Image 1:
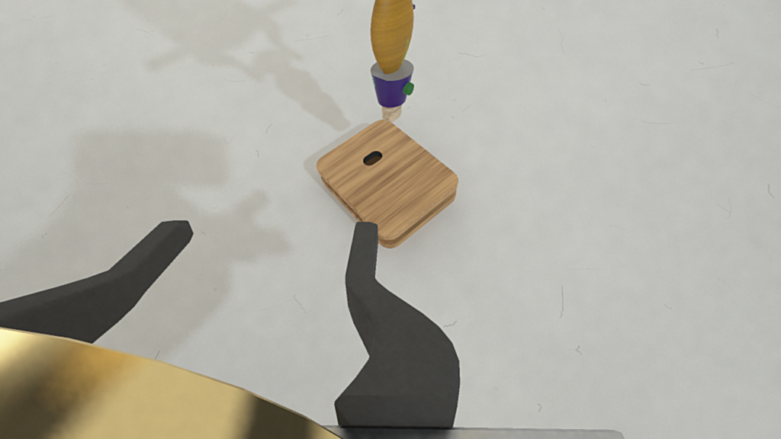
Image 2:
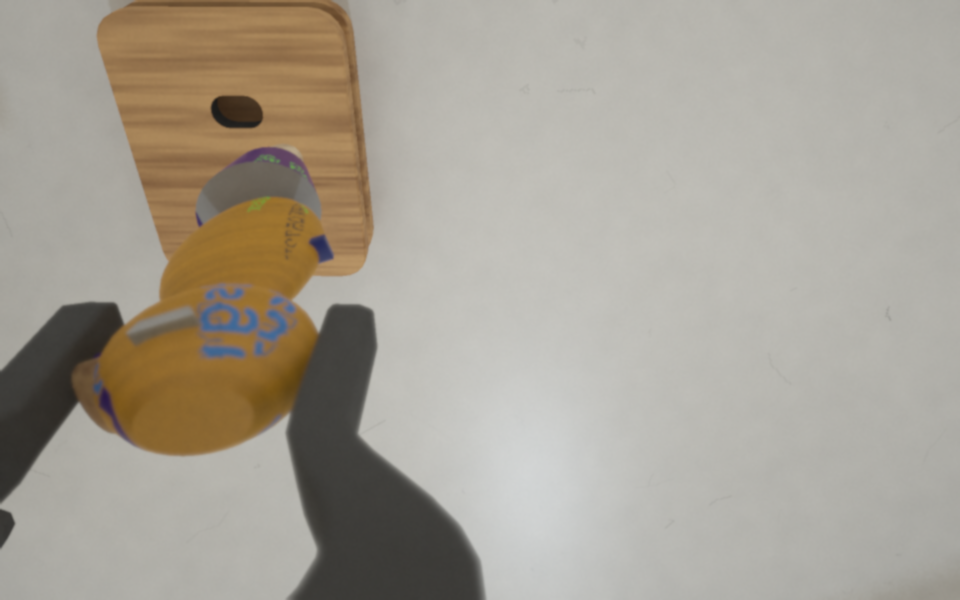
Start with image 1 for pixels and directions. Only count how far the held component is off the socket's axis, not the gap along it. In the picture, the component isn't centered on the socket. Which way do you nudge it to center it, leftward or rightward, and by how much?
Leftward, 11 mm
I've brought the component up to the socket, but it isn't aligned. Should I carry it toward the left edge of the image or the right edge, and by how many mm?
The left edge, 11 mm
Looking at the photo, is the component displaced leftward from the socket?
No
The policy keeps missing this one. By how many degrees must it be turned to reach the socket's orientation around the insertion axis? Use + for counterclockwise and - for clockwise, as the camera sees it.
-14.8°
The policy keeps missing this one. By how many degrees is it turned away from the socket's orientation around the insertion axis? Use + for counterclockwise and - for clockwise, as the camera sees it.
14.8°
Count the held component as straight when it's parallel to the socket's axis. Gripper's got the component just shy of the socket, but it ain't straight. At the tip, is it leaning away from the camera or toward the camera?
Toward
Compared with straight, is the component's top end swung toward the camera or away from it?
The top end is swung away from the camera.
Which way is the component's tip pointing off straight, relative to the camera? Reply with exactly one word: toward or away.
toward
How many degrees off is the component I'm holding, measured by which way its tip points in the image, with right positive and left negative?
-5.7°
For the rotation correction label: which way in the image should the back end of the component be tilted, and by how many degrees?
Left, 5.7°
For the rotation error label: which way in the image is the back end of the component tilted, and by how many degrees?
Right, 5.7°
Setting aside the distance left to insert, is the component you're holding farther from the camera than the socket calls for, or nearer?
Farther
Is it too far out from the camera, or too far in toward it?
Too far out from the camera, 5 mm.
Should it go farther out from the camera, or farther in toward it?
Farther in toward the camera, 5 mm.
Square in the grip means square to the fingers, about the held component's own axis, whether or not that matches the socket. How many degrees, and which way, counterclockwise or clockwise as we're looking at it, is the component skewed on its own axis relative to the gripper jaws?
15.1 degrees counterclockwise
